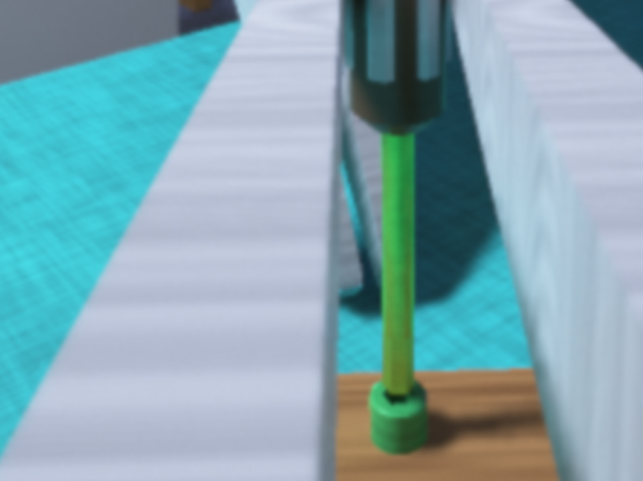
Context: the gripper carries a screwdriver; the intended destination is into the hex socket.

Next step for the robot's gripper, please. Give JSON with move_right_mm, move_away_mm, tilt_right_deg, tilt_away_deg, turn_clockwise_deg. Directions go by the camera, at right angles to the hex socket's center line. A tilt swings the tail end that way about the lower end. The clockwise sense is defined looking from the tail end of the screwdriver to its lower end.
{"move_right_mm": 0.0, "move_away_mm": 0.0, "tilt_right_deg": 0, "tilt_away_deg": 0, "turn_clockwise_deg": 0}
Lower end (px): (398, 385)
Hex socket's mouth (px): (398, 393)
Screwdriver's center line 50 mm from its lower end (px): (397, 90)
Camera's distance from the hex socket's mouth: 18.7 cm
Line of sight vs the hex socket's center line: 51°
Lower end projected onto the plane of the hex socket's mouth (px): (398, 394)
